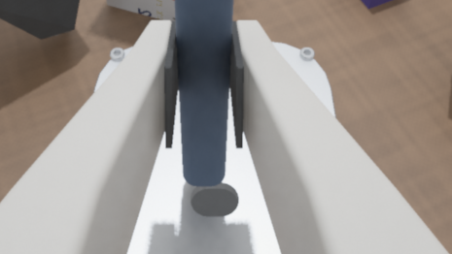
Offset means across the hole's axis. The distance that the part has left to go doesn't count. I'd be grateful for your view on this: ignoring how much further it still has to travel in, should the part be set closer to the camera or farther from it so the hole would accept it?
closer

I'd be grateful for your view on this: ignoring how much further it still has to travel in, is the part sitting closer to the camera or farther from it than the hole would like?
farther

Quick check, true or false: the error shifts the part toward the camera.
False

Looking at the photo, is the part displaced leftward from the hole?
Yes

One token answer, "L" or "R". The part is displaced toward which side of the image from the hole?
L
